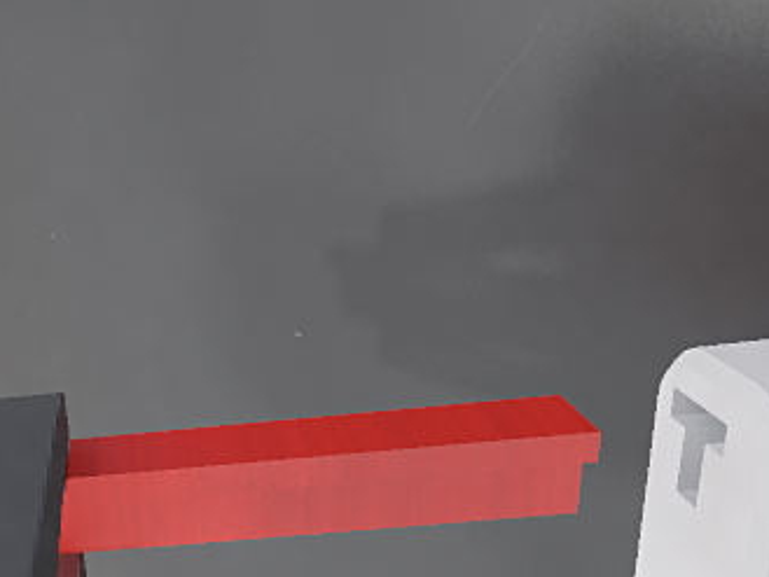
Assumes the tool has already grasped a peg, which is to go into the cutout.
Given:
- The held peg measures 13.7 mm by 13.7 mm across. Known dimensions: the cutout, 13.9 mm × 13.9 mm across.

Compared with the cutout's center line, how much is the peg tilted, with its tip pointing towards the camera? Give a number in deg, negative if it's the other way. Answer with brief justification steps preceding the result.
If it were straight, the peg would be seen about 70° from end-on
It's seen about 69° from end-on
Its tail end leans 70 - 69 = 1° towards the camera, so its tip points away from the camera
Answer: -1
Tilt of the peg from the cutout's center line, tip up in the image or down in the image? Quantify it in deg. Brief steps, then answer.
Tip at (574, 459)
50 mm back along its center line: (205, 490)
If it were straight, that would be at (205, 497)
The difference has a component of 6.3 px up in the image
At about 7.08 px/mm, that's 6.3 / 7.08 = 0.9 mm
Its tail end leans asin(0.9 / 50) = 1° that way, so its tip points down in the image
Answer: Down, 1 degree
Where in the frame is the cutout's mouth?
(692, 453)
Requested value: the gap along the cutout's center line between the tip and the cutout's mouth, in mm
14.5 mm
